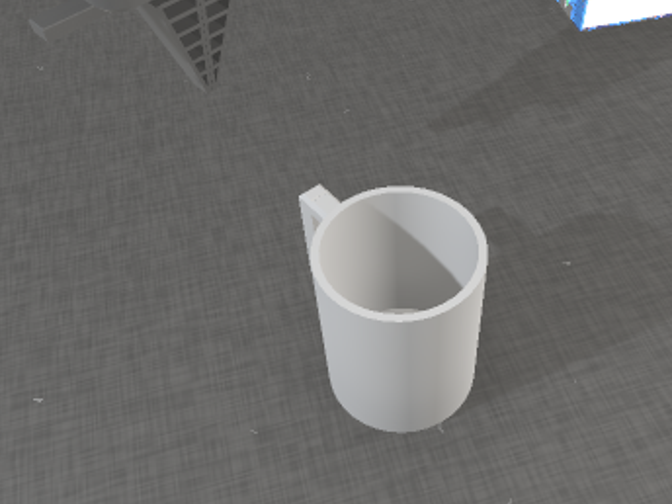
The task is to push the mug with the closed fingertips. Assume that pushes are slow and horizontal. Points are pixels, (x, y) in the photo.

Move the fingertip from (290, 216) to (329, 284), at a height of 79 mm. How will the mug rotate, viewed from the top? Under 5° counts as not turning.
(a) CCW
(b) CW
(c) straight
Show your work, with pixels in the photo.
In the photo, it goes mostly down.
The center of mass is at (391, 312). Projected to the push's height, it's at (389, 254).
The push's line passes left of the center of mass.
Pushing down, left of the center of mass, turns it counterclockwise.
Answer: a
